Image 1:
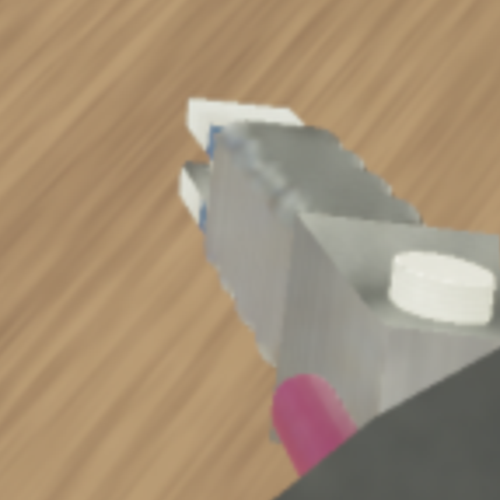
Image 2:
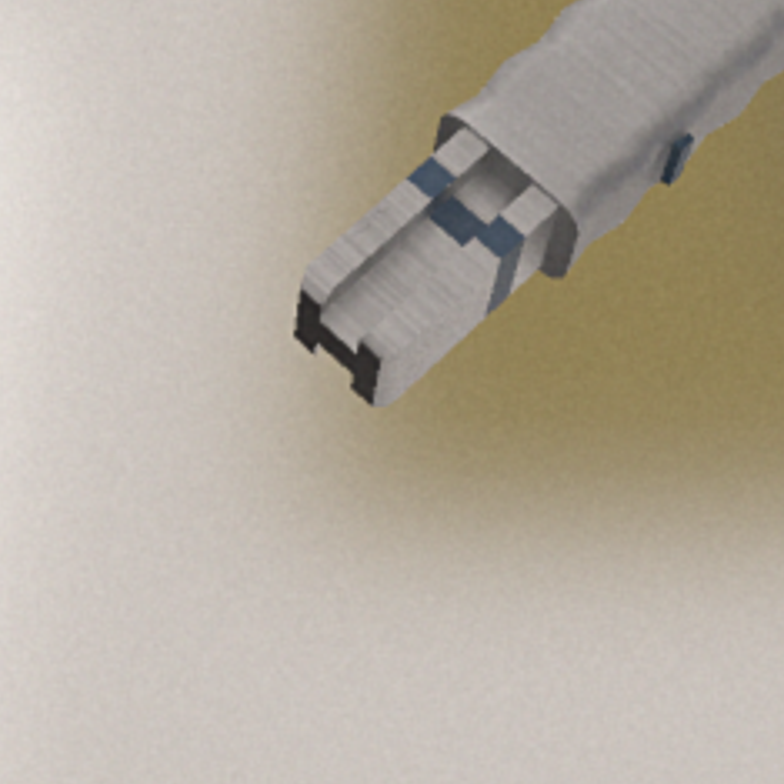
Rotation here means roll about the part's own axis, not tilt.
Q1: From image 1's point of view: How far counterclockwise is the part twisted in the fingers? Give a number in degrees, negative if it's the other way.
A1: -4.2
